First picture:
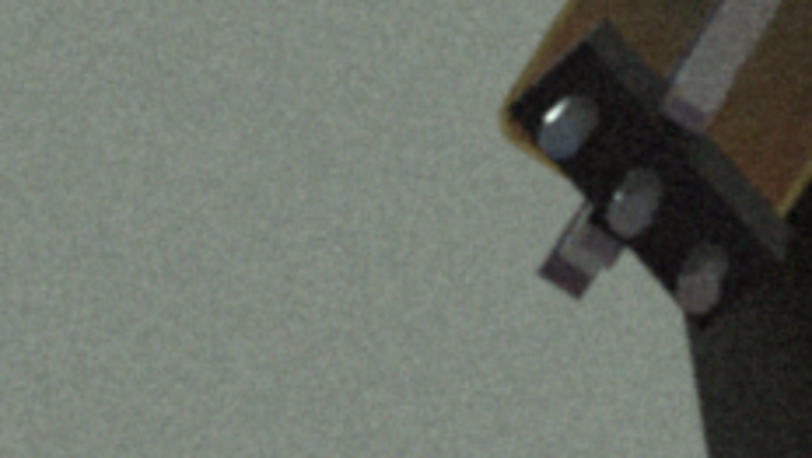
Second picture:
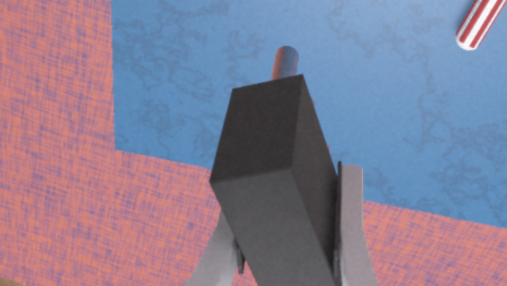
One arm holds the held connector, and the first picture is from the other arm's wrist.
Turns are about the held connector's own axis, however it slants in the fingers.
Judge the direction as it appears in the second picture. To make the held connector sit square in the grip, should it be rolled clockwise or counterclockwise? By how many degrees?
Clockwise, 16°

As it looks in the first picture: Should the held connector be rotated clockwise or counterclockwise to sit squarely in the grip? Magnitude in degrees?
Counterclockwise, 16°

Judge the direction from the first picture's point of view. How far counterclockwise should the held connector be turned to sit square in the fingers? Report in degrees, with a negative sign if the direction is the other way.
16

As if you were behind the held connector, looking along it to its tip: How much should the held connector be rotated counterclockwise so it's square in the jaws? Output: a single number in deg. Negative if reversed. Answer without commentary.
-16
